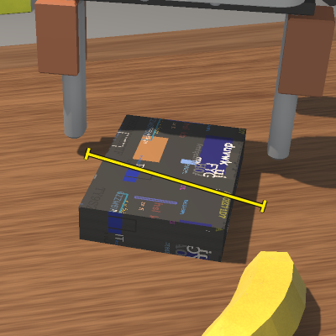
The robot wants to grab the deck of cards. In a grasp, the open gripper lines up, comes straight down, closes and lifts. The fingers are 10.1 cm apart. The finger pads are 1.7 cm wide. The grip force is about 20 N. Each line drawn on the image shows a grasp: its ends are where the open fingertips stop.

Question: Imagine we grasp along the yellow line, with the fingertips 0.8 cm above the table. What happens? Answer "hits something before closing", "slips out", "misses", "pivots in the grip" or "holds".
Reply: holds
